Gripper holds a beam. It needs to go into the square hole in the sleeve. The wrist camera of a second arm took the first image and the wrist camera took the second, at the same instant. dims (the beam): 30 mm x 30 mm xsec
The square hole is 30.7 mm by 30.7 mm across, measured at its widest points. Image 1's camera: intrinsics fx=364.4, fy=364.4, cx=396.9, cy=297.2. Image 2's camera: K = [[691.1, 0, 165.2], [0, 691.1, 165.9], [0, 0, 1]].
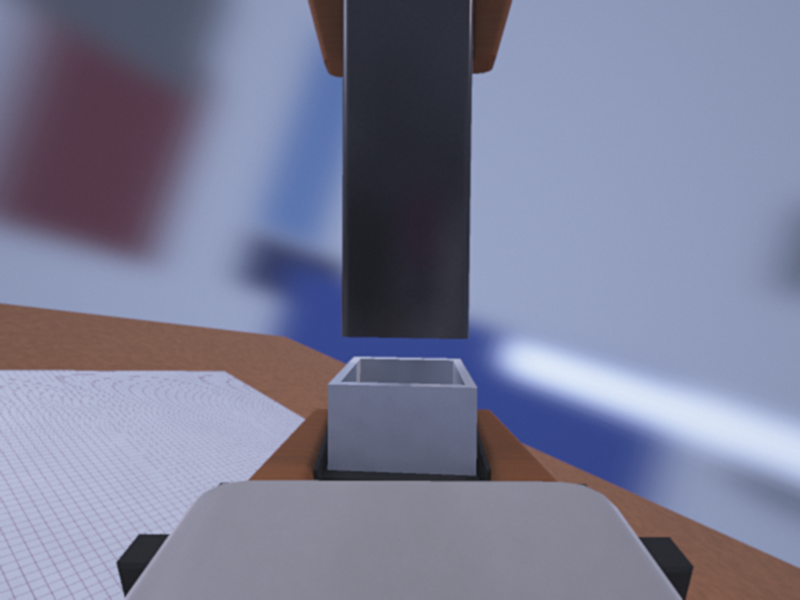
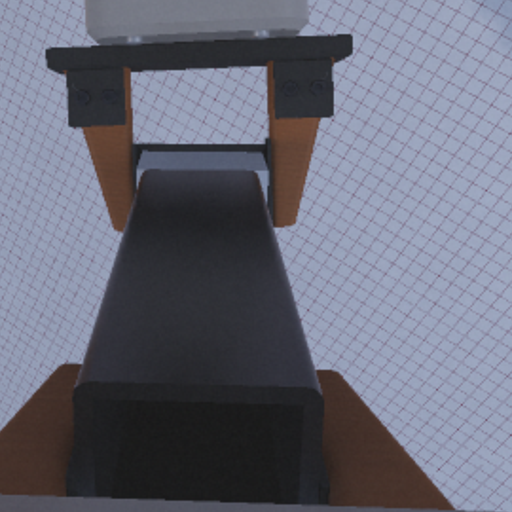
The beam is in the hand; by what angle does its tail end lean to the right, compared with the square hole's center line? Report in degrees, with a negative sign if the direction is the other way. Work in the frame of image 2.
0

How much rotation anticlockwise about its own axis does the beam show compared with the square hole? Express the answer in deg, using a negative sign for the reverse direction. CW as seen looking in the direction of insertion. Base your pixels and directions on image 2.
0

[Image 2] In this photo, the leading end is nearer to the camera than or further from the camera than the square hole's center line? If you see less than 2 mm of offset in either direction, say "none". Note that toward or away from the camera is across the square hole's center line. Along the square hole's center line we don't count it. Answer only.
Nearer

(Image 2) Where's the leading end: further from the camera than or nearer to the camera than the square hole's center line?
Nearer
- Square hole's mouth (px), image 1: (404, 369)
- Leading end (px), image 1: (406, 330)
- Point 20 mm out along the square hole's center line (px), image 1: (405, 300)
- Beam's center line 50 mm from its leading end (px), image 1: (408, 144)
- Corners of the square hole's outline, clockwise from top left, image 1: (360, 358), (453, 360), (465, 384), (340, 381)
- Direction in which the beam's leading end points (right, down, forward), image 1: [-0.01, 1.00, 0.02]
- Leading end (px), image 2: (199, 225)
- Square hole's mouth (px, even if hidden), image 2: (201, 232)
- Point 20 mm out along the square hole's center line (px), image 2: (201, 260)
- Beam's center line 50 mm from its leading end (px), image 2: (198, 315)
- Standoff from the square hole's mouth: 12.0 mm
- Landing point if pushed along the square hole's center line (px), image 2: (199, 210)
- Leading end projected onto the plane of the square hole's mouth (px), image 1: (406, 374)
